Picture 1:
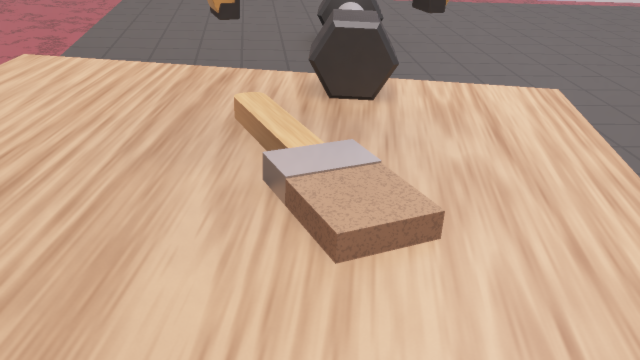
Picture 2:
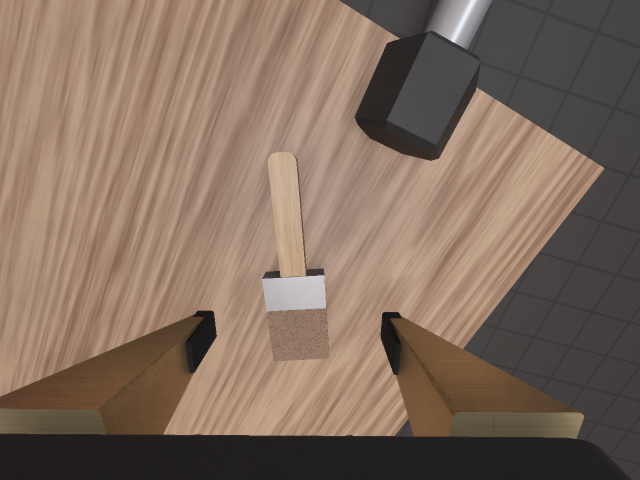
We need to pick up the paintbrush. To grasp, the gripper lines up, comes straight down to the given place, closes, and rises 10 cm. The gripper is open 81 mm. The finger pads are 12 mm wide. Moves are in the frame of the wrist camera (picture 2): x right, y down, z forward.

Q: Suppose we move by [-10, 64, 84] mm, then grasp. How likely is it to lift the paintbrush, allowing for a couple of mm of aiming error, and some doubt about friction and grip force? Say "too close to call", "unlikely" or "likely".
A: unlikely

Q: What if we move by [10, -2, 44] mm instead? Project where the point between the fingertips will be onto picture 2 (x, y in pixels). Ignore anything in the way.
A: [319, 300]

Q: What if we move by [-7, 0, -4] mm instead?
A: [282, 327]

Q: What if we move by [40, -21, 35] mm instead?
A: [367, 272]

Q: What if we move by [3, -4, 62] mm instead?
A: [310, 290]

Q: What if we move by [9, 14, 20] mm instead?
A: [316, 338]

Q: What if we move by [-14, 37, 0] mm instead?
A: [270, 400]

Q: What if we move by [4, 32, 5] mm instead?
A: [307, 384]

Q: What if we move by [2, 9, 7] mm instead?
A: [303, 338]
